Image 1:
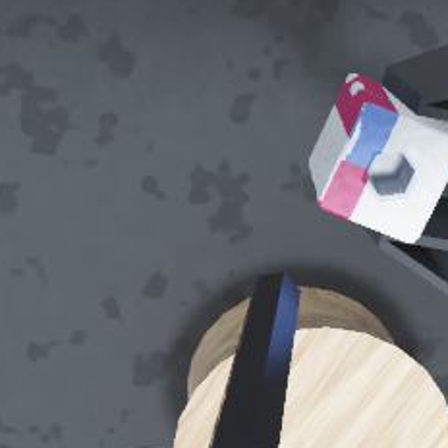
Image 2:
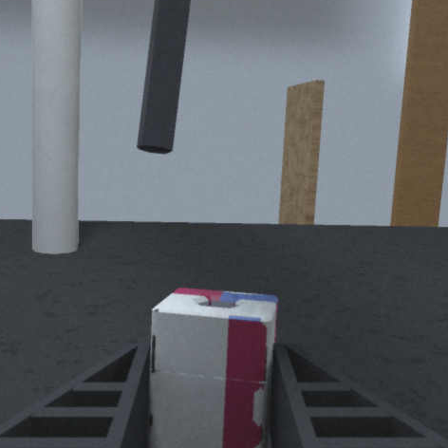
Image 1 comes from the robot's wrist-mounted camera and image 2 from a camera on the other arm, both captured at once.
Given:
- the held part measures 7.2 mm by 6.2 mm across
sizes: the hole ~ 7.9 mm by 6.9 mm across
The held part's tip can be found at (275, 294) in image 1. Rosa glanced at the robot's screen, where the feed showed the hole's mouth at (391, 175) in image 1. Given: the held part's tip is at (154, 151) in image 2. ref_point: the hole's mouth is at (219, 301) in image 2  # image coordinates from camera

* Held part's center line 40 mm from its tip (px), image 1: (251, 406)
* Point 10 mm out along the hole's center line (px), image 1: (400, 194)
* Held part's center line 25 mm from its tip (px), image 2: (169, 25)
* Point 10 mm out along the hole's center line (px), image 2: (221, 242)
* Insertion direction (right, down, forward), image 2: [-0.04, 1.00, 0.08]
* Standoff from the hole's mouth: 25.1 mm
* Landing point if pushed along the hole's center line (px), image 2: (149, 279)
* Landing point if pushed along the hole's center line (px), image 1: (269, 233)
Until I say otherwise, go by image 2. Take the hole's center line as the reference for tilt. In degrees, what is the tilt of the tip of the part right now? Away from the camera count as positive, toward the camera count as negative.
-7°
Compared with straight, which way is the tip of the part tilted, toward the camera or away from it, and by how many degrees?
Toward the camera, 7°
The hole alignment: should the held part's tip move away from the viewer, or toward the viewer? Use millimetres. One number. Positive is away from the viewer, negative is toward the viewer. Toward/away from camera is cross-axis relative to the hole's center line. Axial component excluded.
-17.2
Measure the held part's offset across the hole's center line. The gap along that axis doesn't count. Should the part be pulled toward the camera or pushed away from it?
pulled
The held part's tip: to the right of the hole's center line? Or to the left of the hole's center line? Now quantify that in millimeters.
Left, 12.7 mm
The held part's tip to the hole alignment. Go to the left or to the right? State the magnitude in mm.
Right, 12.7 mm
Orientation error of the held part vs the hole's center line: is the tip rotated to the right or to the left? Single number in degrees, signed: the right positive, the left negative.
-4
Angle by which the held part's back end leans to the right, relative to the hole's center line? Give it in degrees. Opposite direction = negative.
+4
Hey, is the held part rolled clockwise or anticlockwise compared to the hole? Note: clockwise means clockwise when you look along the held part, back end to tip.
Anticlockwise
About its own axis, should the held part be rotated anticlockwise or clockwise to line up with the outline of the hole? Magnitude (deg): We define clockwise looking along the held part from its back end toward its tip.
Clockwise, 4 degrees
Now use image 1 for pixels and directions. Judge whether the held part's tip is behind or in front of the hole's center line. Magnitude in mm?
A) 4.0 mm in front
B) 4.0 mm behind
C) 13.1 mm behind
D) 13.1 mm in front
B
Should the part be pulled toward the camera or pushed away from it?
pulled
